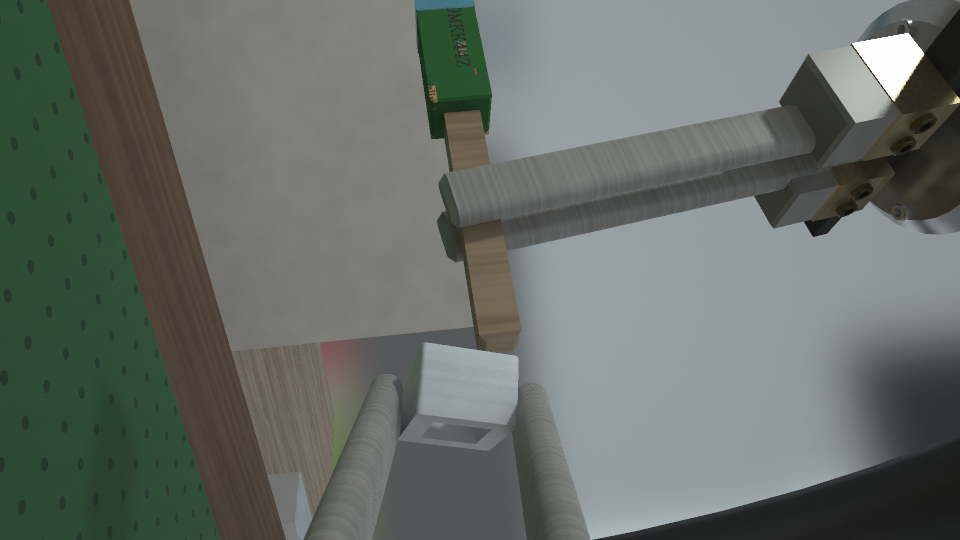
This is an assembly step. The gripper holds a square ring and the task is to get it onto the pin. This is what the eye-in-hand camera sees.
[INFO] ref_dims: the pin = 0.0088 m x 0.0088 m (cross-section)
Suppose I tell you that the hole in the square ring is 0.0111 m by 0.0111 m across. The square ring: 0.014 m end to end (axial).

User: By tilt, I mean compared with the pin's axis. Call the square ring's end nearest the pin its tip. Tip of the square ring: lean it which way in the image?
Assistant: Left
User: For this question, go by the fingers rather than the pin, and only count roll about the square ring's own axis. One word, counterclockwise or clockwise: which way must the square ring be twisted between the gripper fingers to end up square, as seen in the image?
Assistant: counterclockwise
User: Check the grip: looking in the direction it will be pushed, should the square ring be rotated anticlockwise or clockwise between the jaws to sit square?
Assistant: It should be rotated anticlockwise between the jaws.
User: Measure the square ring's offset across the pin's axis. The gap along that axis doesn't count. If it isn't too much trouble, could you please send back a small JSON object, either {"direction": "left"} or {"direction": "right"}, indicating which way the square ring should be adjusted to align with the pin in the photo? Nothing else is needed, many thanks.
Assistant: {"direction": "right"}
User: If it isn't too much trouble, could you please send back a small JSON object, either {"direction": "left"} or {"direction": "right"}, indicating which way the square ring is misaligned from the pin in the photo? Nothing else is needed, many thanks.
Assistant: {"direction": "left"}
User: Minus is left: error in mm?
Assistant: -9 mm
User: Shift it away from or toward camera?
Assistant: Away
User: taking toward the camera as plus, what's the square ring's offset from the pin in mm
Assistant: +6 mm
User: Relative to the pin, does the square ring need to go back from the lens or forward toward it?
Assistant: Back from the lens, 6 mm.
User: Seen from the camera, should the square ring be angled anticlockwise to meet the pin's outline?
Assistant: Yes
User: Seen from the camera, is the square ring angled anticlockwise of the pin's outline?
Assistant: No
